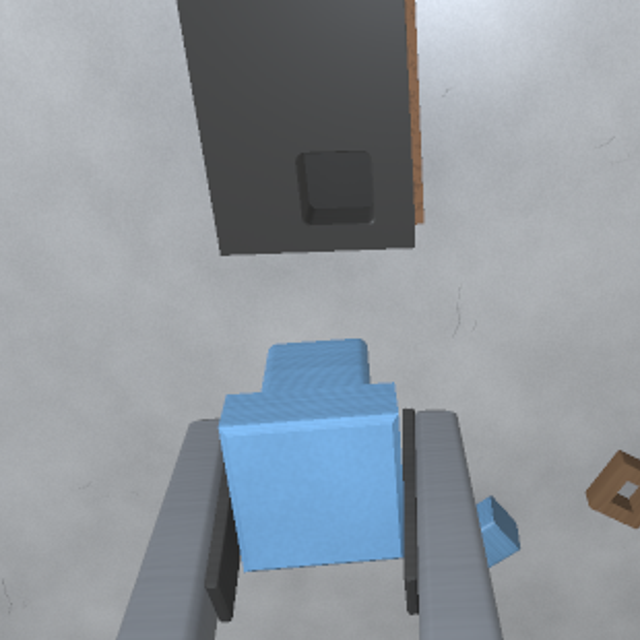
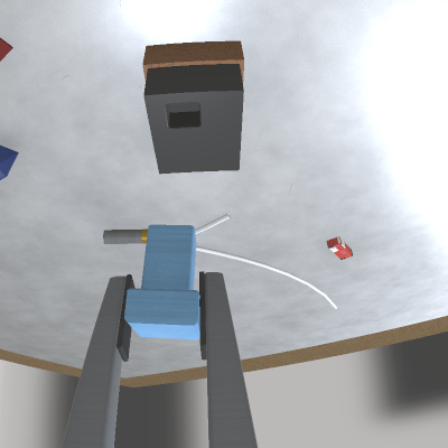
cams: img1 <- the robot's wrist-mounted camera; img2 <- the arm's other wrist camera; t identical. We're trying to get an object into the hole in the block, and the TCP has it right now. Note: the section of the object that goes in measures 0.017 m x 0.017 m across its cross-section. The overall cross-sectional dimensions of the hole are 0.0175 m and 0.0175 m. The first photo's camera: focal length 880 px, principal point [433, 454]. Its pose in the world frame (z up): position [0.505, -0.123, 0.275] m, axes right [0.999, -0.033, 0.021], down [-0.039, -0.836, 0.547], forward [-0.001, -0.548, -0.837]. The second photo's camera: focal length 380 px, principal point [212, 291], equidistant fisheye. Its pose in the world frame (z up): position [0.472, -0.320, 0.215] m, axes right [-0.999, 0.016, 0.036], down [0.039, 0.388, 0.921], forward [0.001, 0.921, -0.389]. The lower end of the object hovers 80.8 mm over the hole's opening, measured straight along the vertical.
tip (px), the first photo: [321, 386]
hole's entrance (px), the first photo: [336, 189]
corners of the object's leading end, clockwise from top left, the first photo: [266, 344], [366, 337], [373, 425], [279, 433]
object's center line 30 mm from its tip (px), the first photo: [319, 473]
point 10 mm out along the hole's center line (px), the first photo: [333, 202]
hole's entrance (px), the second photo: [183, 115]
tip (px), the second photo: [173, 235]
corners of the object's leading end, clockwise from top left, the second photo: [147, 224], [194, 225], [196, 246], [154, 245]
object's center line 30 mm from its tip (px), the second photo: [166, 312]
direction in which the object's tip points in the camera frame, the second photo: [0.04, -0.94, 0.33]
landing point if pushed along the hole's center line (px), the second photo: [177, 100]
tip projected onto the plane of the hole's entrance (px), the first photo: [349, 231]

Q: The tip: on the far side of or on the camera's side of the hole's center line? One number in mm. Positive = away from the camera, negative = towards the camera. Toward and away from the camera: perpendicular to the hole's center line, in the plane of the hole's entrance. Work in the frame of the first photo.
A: 9

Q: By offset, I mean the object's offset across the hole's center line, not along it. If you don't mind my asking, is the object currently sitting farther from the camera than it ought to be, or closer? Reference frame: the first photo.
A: farther

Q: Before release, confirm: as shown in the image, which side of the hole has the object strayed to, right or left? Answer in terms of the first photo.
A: Right

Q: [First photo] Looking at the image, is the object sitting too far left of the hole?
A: No

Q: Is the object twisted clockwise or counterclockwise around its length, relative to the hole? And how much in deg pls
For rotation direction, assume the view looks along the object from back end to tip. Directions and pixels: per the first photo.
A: 0.0°

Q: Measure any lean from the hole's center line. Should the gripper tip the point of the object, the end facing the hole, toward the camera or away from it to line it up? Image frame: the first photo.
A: Toward the camera

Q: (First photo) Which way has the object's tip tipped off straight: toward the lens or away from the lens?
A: Away from the lens, by 4.9°.

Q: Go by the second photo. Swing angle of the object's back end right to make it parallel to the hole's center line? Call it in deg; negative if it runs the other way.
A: 4.0
